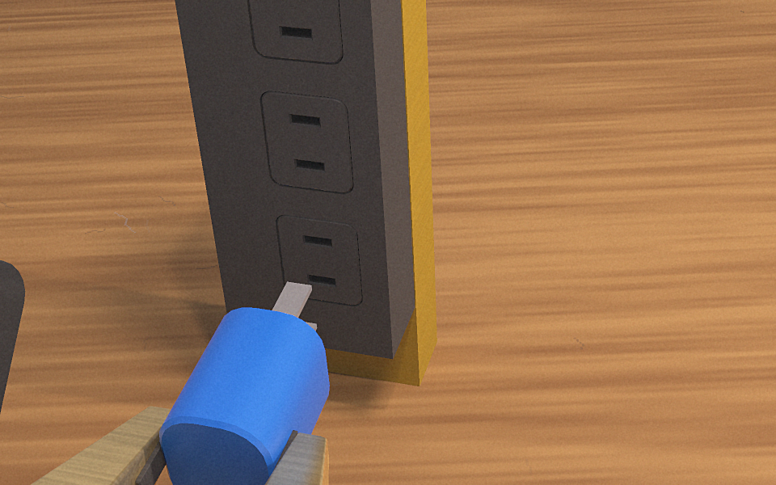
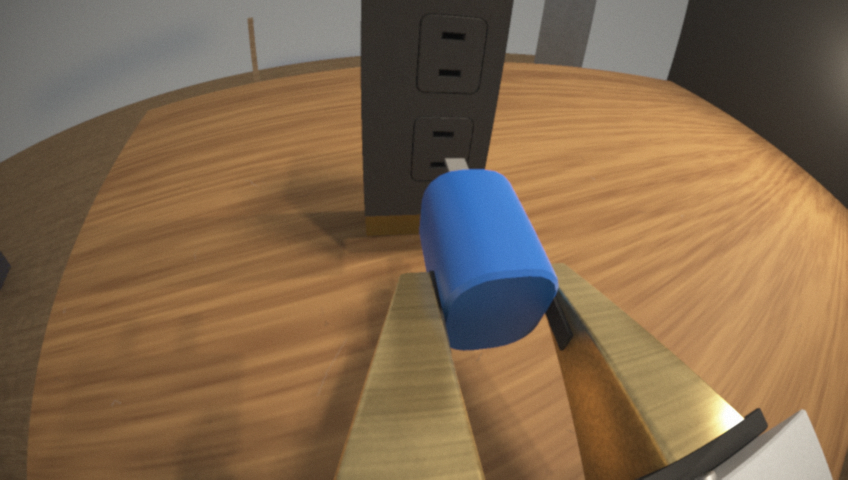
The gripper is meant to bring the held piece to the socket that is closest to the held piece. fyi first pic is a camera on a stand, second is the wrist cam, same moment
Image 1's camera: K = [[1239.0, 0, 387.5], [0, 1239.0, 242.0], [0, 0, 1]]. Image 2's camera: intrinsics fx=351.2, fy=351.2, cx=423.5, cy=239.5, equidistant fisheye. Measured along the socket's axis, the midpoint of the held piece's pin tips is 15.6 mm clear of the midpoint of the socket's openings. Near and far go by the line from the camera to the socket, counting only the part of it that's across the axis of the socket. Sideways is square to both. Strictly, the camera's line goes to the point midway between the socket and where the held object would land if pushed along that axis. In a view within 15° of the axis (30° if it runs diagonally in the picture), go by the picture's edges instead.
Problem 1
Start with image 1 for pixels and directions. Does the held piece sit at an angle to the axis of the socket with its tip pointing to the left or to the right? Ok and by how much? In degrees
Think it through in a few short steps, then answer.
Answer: Tip at [302, 304]
50 mm back along its center line: [227, 454]
If it were straight, that would be at [225, 448]
The difference has a component of 4.0 px to the right
At about 4.62 px/mm, that's 4.0 / 4.62 = 0.9 mm
Its tail end leans asin(0.9 / 50) = 1° that way, so its tip points to the left
=> left, 1°

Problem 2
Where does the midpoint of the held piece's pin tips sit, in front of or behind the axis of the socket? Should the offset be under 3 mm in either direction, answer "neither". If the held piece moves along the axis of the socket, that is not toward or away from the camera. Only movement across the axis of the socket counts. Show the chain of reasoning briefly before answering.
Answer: Image 1: tip at [302, 304], socket at [319, 261]
Image 2: tip at [451, 176], socket at [441, 150]
Let g be the gap along the axis, d the offset away from image 1's camera, and s the offset to the right in image 1
s ≈ 1.4 mm
In image 1 it looks 11.2 mm out along the axis: 0.68 g + 0.73 d = 11.2
In image 2 it looks 0.3 mm across the axis (right is positive): -0.76 d + 0.65 s = 0.3
Solving: g = 15.6 mm, d = 0.8 mm
=> neither

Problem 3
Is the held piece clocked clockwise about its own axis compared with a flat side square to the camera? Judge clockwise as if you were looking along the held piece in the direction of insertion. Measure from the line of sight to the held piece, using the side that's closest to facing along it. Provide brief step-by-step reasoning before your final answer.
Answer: Across its tip, its midline runs from [290, 302] to [314, 306]
Square to the camera, that would run from [291, 298] to [314, 309]
So it's rolled about 25° anticlockwise
=> no

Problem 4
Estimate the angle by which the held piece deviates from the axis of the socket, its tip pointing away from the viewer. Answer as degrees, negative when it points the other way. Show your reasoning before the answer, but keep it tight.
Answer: If it were straight, the held piece would be seen about 45° from end-on
It's seen about 47° from end-on
Its tail end leans 47 - 45 = 2° away from the viewer, so its tip points toward the viewer
=> -2
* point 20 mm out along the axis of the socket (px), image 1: [293, 310]
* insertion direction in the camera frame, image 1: [0.28, -0.59, 0.76]
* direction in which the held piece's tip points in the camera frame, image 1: [0.28, -0.62, 0.74]
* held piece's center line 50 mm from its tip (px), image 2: [492, 299]
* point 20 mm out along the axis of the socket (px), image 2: [452, 179]
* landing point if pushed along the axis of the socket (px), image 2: [443, 153]
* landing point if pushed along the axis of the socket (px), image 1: [323, 266]
